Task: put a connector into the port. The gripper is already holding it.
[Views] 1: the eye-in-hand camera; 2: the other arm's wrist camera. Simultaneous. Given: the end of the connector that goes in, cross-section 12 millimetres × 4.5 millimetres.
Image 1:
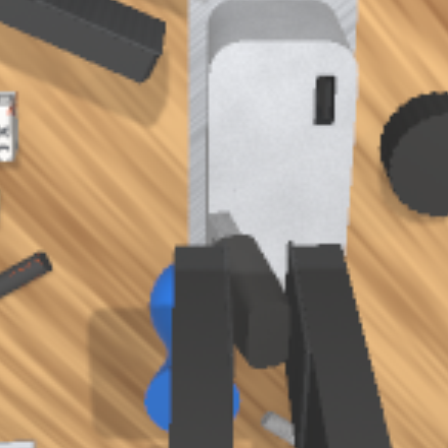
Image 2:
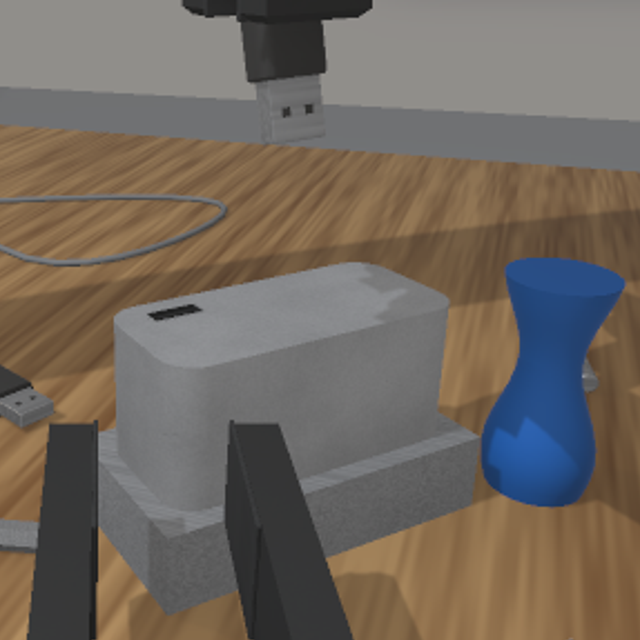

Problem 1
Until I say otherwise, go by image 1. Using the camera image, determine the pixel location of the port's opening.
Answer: (324, 100)
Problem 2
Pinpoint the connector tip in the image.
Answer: (217, 238)
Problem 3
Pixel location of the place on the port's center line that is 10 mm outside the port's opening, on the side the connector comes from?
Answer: (330, 117)
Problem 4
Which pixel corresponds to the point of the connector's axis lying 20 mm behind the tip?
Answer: (244, 290)
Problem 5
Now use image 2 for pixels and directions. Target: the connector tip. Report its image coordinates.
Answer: (293, 140)
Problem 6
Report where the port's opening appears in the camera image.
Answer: (174, 312)
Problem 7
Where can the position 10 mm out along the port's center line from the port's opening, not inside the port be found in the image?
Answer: (175, 271)
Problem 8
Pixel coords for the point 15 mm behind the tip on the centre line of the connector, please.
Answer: (285, 62)
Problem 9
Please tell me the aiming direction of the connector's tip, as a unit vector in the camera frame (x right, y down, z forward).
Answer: [0.13, 0.98, 0.14]
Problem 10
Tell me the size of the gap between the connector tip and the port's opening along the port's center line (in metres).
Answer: 0.0435
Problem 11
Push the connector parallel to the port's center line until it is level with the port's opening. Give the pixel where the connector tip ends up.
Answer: (284, 345)
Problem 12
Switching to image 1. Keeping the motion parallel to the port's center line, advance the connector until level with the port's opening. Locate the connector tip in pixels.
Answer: (213, 145)
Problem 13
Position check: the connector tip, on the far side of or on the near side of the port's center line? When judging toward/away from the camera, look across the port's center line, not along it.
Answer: Far side
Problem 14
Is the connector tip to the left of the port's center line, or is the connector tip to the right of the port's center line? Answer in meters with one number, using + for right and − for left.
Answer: -0.0276
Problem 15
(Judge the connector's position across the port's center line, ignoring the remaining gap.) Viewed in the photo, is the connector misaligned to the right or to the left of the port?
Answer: Left
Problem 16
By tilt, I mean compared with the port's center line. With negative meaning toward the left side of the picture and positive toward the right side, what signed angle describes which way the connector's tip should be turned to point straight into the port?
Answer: +13°
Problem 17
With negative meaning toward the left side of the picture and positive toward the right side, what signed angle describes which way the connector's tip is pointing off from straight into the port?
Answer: -13°
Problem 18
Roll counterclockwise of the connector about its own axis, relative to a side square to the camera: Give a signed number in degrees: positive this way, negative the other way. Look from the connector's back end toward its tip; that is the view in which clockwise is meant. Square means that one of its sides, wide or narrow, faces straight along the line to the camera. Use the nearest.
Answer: -24
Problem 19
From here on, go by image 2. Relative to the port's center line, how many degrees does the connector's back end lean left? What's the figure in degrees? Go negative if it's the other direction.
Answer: 8
